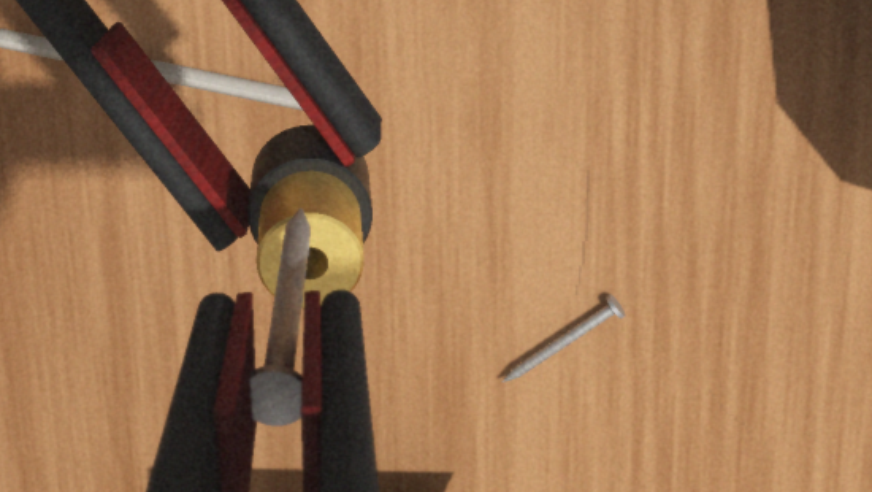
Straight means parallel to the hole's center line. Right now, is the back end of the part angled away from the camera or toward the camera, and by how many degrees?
Away from the camera, 5 degrees
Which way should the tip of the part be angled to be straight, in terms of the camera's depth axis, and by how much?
Away from the camera, 5°
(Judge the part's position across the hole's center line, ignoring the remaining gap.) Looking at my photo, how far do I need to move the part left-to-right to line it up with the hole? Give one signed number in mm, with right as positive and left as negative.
+1.1 mm
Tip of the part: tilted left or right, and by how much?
Right by 3°
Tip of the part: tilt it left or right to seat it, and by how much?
Left by 3°
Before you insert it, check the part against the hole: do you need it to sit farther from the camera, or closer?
Farther
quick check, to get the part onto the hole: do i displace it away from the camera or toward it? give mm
away from the camera, 7.9 mm
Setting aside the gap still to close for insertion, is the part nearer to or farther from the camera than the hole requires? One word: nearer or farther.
nearer
